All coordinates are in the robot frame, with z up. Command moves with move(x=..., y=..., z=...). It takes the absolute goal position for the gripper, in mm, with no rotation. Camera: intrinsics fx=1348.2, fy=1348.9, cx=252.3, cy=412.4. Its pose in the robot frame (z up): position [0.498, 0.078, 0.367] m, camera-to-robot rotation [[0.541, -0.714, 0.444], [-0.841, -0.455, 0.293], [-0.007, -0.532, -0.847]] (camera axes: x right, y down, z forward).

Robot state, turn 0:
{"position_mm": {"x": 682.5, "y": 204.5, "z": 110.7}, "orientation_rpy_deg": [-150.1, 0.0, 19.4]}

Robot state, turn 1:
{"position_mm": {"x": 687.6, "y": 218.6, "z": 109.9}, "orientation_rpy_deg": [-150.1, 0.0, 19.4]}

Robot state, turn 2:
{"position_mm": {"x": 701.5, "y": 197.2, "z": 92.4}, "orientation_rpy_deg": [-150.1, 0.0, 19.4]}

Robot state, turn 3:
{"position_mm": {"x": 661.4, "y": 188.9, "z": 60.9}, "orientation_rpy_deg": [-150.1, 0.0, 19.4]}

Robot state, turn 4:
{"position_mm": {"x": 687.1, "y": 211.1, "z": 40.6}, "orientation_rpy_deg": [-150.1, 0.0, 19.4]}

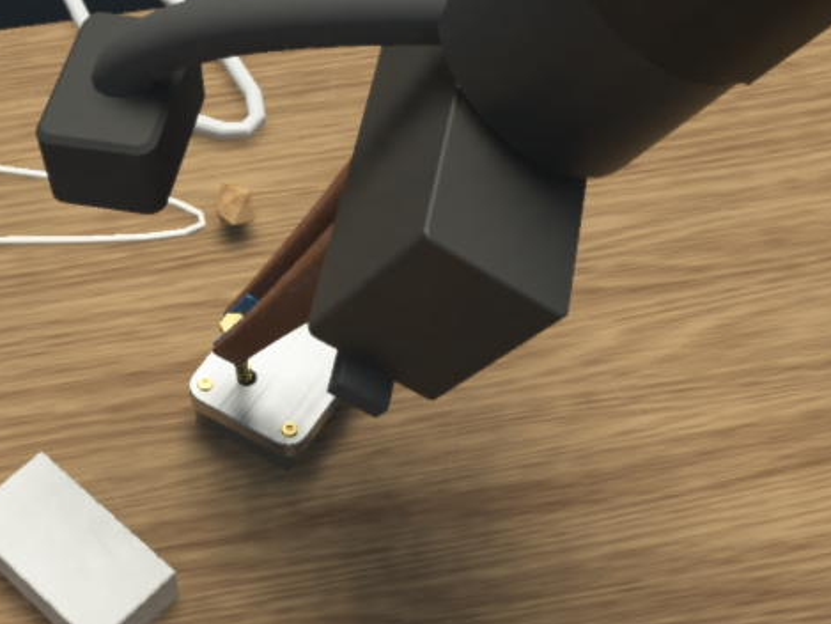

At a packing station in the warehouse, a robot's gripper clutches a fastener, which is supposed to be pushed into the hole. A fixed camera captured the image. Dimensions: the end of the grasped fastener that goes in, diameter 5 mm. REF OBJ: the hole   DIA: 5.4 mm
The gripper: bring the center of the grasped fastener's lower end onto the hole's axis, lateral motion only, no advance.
move(x=687.7, y=210.5, z=40.6)
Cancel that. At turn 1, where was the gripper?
{"x": 687.6, "y": 218.6, "z": 109.9}
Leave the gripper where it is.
move(x=687.1, y=211.1, z=40.6)
